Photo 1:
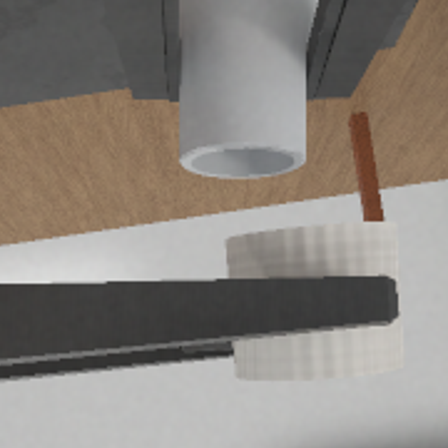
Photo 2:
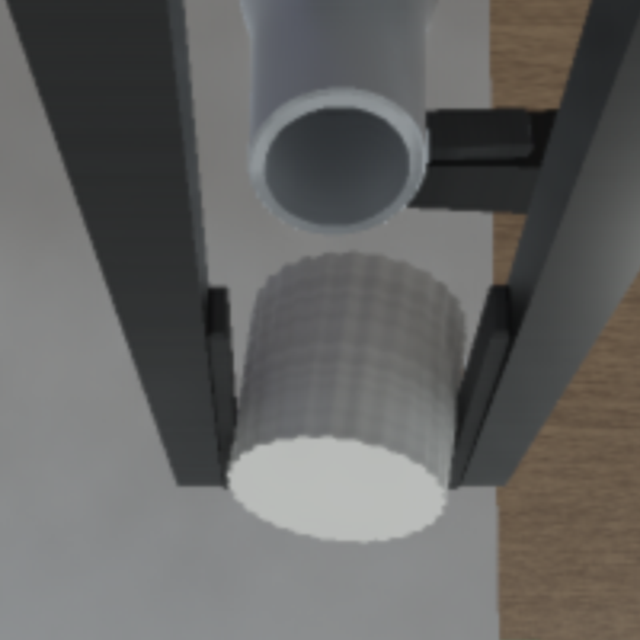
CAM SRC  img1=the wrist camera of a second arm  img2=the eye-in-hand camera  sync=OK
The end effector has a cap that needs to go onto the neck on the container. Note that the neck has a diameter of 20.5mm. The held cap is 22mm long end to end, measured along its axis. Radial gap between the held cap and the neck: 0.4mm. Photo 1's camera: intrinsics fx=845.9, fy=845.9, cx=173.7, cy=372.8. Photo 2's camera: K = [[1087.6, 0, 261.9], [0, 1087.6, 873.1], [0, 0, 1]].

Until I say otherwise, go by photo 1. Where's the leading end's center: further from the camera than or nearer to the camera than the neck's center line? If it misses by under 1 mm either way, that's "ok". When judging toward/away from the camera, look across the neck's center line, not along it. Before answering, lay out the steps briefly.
Photo 1: leading end at (309, 231), neck at (242, 163)
Photo 2: leading end at (359, 325), neck at (336, 170)
Let g be the gap along the axis, d the offset away from photo 1's camera, and s the offset to the right in photo 1
s ≈ 10.6 mm
In photo 1 it looks 10.6 mm out along the axis: 0.97 g + 0.26 d - 0.01 s = 10.6
In photo 2 it looks 3.0 mm across the axis (right is positive): -1.0 d - 0.04 s = 3.0
Solving: g = 12.0 mm, d = -3.4 mm
So: Nearer
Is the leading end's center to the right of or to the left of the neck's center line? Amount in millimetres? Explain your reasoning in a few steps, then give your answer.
Leading end at (309, 231), neck at (242, 163)
Gap along the axis ≈ 12.0 mm
Pushed straight on, it lands at (309, 155)
Its miss has a component of 66.8 px to the right
Scale that way ≈ 6.32 px/mm
Offset = 66.8 / 6.32 = 10.6 mm
So: Right, 10.6 mm
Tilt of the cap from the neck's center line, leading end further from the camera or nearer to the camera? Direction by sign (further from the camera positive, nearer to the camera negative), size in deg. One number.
-7
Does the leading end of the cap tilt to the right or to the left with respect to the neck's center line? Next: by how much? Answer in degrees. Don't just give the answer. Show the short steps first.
Leading end at (309, 231)
20 mm back along its center line: (317, 359)
If it were straight, that would be at (309, 359)
The difference has a component of 9.2 px to the right
At about 6.44 px/mm, that's 9.2 / 6.44 = 1.4 mm
Its rear end leans asin(1.4 / 20) = 4° that way, so its leading end points to the left
So: Left, 4°
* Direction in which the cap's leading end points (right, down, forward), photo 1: [-0.08, -0.99, -0.09]
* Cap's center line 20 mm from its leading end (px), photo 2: (337, 479)
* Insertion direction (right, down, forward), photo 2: [0.03, -0.98, 0.18]
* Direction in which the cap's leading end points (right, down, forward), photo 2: [0.14, -0.98, 0.11]
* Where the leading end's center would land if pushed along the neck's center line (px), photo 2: (360, 239)
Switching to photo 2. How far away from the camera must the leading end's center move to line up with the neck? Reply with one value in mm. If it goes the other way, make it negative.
-10.7
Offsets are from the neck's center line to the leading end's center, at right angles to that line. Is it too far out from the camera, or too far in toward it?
Too far out from the camera, 10.7 mm.
